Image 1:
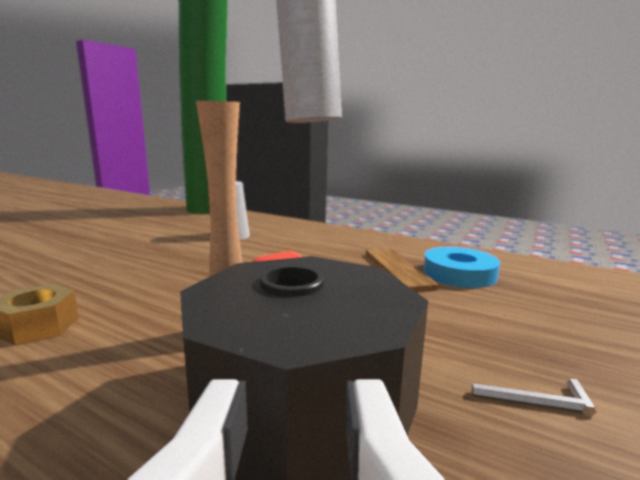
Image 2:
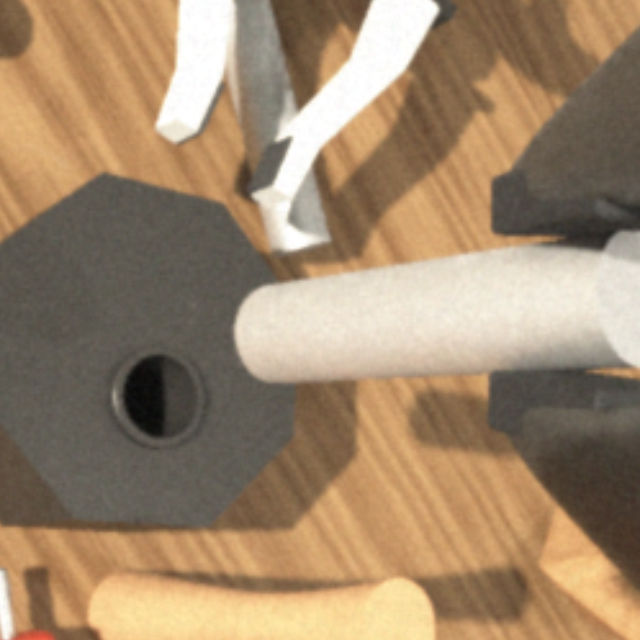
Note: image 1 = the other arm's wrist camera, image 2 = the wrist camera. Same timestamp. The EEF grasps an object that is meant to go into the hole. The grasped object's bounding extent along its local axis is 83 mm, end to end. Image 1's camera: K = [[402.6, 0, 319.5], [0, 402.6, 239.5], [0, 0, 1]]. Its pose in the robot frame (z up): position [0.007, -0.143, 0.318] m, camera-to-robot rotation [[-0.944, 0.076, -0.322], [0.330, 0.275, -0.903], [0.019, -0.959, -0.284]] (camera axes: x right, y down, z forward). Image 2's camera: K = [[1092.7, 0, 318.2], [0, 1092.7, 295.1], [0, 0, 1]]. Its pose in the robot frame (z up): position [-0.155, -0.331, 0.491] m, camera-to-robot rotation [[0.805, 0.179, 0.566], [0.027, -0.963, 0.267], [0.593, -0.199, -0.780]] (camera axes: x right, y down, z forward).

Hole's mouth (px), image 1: [292, 276]
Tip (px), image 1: [313, 119]
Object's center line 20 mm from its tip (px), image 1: [309, 57]
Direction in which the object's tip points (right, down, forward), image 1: [0.07, 0.98, 0.21]
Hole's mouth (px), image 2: [161, 396]
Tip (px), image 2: [275, 334]
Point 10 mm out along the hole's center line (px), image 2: [181, 390]
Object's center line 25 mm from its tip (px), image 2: [359, 325]
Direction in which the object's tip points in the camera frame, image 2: [-0.63, 0.09, 0.77]
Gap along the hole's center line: 58.7 mm
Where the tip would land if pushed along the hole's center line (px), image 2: [137, 376]
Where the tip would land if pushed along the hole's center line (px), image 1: [311, 277]
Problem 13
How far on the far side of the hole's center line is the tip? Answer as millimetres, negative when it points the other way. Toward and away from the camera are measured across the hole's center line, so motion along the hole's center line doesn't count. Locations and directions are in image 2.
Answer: -4.8
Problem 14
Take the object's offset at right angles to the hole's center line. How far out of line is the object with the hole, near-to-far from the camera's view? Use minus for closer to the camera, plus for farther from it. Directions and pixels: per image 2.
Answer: -4.8 mm
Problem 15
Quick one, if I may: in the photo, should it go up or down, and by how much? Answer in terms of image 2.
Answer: Down, 6.1 mm
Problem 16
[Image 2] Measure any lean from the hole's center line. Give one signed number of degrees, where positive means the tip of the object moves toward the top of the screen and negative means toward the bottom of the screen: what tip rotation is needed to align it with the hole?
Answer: -7
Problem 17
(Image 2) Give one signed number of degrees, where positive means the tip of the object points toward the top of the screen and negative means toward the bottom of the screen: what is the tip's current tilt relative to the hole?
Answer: 7
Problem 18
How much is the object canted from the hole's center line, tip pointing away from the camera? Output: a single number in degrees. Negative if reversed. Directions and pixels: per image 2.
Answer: -1
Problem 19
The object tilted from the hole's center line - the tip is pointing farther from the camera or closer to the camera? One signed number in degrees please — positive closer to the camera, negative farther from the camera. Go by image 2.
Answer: 1
